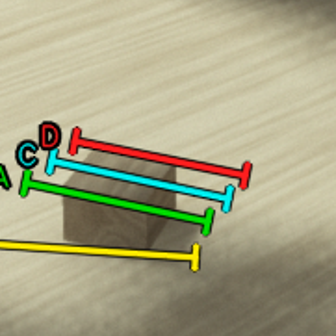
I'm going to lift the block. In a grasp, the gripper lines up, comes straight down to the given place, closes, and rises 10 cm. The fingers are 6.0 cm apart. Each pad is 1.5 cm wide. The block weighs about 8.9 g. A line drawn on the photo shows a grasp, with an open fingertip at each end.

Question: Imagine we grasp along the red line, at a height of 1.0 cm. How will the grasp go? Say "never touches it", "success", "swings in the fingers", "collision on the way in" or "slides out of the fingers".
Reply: never touches it
